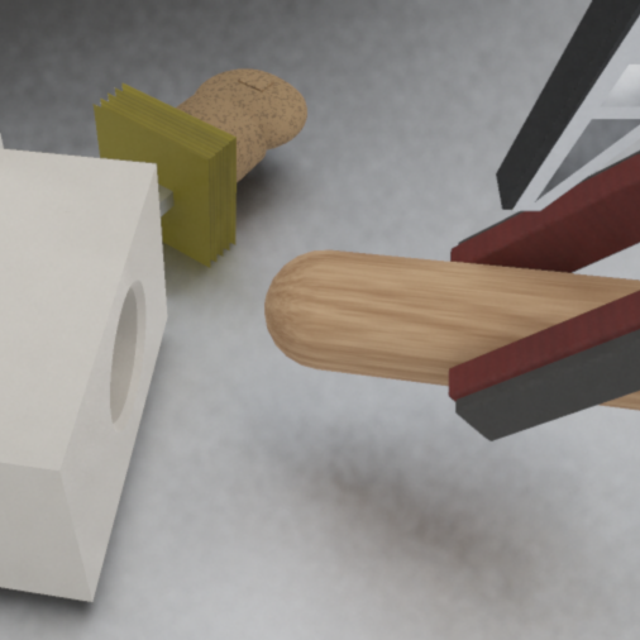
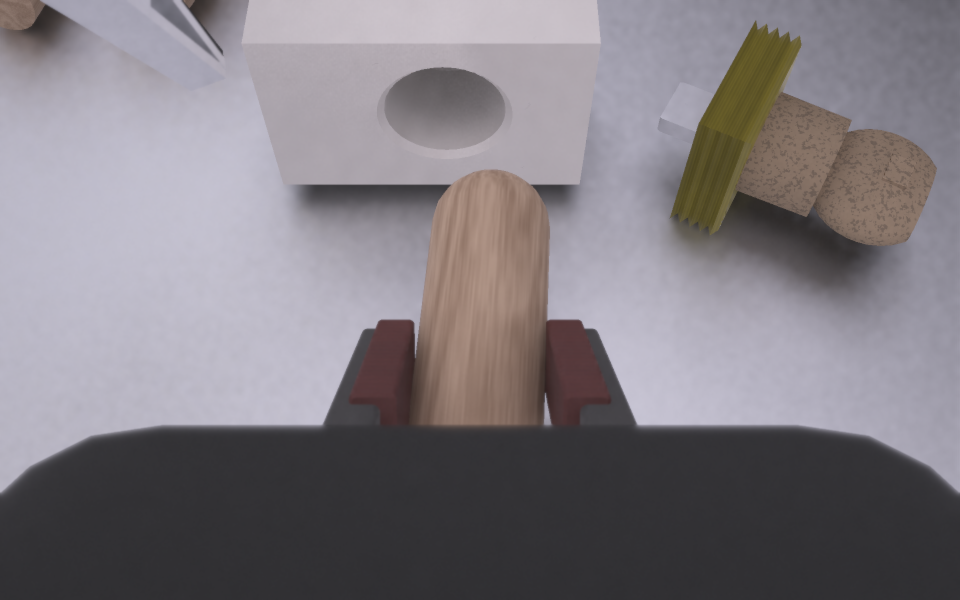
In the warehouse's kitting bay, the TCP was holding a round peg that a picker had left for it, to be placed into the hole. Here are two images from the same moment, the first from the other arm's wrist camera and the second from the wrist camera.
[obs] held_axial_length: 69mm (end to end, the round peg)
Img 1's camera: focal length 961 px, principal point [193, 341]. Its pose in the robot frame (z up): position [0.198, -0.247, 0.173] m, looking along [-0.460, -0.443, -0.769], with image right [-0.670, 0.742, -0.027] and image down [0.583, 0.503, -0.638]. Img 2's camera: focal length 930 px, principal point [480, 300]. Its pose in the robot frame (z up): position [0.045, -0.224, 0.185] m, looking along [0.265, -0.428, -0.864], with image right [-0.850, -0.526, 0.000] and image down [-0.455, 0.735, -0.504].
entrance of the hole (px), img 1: [129, 356]
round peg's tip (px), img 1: [266, 303]
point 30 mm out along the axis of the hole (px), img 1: [284, 375]
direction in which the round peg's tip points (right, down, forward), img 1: [-0.96, -0.12, 0.24]
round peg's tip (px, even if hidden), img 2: [494, 185]
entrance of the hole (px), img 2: [444, 116]
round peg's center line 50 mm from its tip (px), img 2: [476, 410]
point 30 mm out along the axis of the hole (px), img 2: [441, 229]
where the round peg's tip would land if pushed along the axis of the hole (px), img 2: [493, 90]
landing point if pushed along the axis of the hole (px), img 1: [138, 288]
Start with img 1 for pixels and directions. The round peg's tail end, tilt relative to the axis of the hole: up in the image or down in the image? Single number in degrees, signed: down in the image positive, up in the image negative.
0.0
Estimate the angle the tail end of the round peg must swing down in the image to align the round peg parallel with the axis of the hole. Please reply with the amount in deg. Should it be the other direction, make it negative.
0.0
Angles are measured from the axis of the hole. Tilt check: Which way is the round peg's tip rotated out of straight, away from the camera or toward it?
The tip is rotated 6.0° away from the camera.
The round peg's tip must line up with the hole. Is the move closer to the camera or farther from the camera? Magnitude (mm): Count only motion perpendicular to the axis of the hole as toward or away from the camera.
closer, 1 mm
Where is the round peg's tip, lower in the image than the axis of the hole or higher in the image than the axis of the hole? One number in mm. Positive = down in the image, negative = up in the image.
-13
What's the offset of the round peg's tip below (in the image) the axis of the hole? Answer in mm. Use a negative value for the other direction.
-13
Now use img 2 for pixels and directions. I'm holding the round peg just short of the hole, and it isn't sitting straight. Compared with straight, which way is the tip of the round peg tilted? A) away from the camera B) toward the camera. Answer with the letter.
A
